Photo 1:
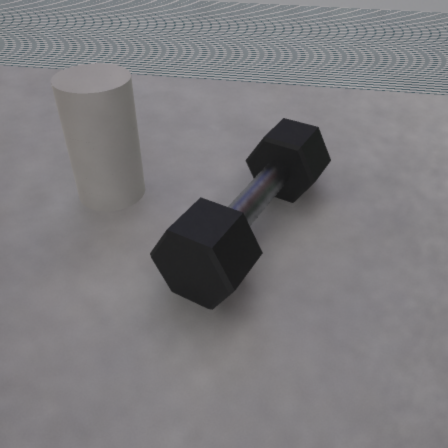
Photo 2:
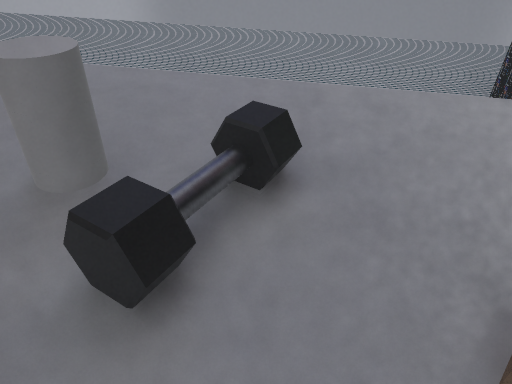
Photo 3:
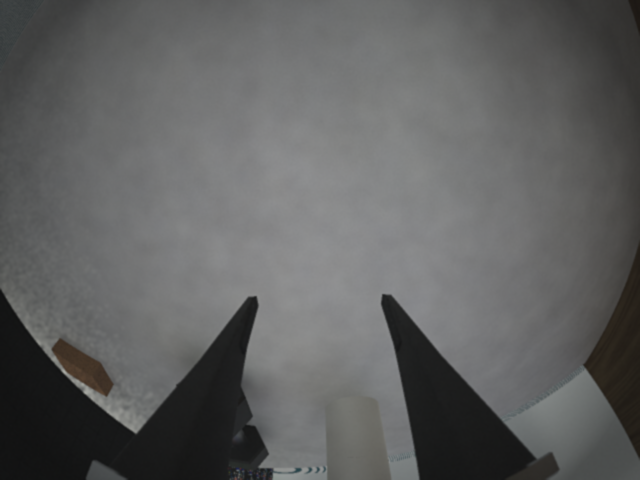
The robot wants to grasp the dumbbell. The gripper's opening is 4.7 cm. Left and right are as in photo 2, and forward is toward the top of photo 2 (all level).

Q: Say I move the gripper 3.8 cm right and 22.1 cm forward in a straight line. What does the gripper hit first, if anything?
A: The cylinder
